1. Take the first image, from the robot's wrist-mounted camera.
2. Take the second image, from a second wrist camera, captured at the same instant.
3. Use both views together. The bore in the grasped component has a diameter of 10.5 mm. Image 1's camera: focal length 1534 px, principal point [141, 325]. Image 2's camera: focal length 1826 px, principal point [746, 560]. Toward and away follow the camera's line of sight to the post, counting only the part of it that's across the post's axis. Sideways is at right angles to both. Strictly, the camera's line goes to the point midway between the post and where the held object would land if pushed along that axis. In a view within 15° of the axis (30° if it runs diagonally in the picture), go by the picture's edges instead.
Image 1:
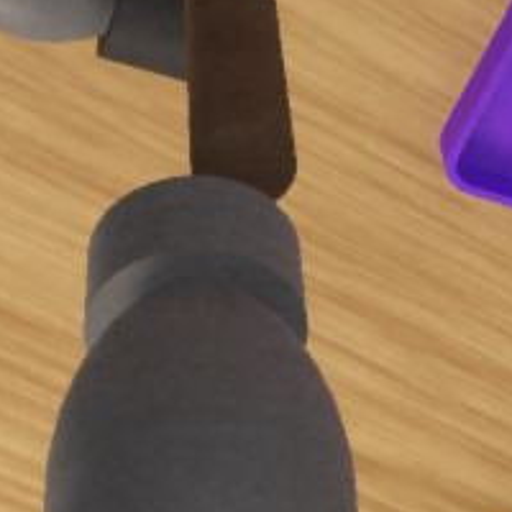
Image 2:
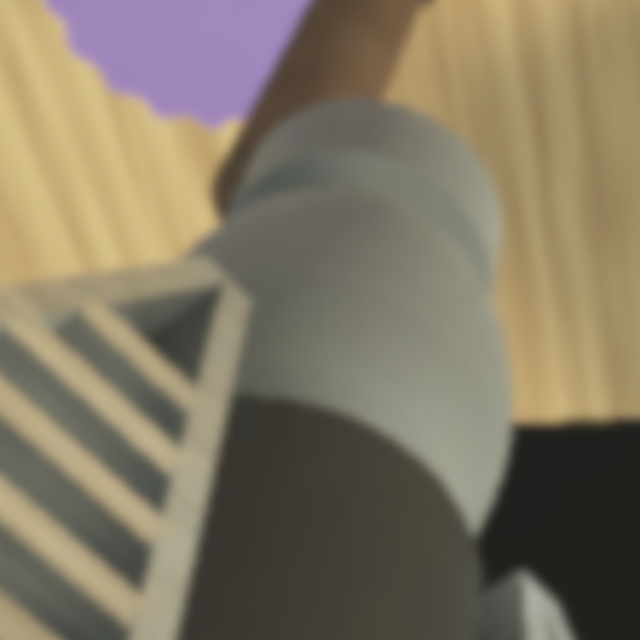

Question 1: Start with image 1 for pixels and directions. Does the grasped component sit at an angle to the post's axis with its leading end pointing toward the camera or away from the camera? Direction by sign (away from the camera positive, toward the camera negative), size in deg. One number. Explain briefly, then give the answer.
If it were straight, the grasped component would be seen about 38° from end-on
It's seen about 41° from end-on
Its rear end leans 41 - 38 = 3° away from the camera, so its leading end points toward the camera
Answer: -3

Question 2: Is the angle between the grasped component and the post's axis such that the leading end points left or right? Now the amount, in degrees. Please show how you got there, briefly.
Leading end at [193, 257]
20 mm back along its center line: [197, 409]
If it were straight, that would be at [198, 399]
The difference has a component of 2.0 px left
At about 11.57 px/mm, that's 2.0 / 11.57 = 0.2 mm
Its rear end leans asin(0.2 / 20) = 1° that way, so its leading end points right
Answer: right, 1°

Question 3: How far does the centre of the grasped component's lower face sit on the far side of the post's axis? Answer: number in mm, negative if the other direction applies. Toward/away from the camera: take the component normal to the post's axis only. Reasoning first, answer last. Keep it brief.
Image 1: leading end at [193, 257], post at [243, 168]
Image 2: leading end at [373, 218], post at [273, 203]
Let g be the gap along the axis, d the offset away from image 1's camera, and s the offset to the right in image 1
s ≈ -5.3 mm
In image 1 it looks 8.1 mm out along the axis: 0.57 g + 0.82 d + 0.03 s = 8.1
In image 2 it looks -2.5 mm out along the axis: 0.5 g - 0.82 d - 0.29 s = -2.5
Solving: g = 3.9 mm, d = 7.3 mm
Answer: 7.3
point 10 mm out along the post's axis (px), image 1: [248, 231]
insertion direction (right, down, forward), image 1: [0.00, -0.64, 0.76]
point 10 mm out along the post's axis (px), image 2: [246, 261]
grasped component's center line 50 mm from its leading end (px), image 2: [270, 584]
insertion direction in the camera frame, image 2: [0.01, -0.61, 0.79]
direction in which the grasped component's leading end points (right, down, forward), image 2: [-0.05, -0.58, 0.81]
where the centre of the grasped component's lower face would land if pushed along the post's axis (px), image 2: [381, 196]
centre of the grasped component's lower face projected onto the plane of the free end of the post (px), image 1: [192, 233]

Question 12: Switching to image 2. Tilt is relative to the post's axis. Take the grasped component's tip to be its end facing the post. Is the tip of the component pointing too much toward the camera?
No
